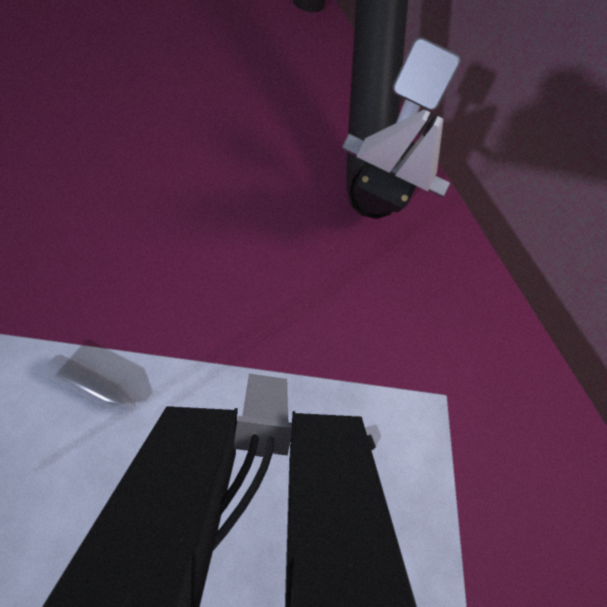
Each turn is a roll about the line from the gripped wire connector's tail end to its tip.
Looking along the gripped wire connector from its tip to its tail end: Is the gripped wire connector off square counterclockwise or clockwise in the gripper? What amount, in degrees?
Counterclockwise, 6.2 degrees

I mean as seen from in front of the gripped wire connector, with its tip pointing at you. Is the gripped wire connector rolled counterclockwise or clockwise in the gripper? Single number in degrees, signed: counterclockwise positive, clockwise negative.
6.2

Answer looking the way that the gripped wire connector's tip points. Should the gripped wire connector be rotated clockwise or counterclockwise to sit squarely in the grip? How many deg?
Counterclockwise, 6.2 degrees
